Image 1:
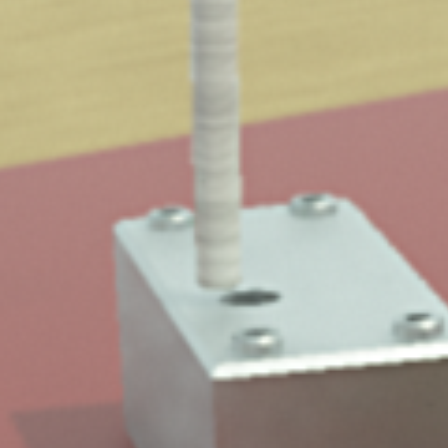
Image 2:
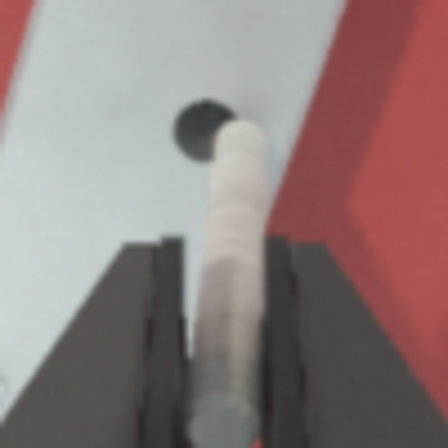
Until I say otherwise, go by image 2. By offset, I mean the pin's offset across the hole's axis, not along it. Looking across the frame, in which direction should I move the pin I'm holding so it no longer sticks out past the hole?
To the left.

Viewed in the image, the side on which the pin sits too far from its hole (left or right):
Right

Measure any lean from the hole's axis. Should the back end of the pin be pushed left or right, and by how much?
Right, 2°
